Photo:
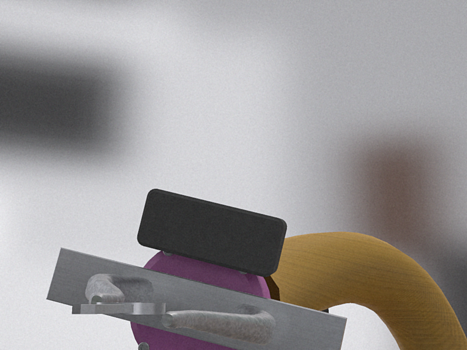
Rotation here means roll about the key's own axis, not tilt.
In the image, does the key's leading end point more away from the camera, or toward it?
toward
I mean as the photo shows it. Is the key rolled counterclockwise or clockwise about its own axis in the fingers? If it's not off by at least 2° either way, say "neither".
counterclockwise
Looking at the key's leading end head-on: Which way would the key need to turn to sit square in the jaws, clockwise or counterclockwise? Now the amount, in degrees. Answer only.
clockwise, 13°
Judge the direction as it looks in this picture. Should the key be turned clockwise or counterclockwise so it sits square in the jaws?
clockwise
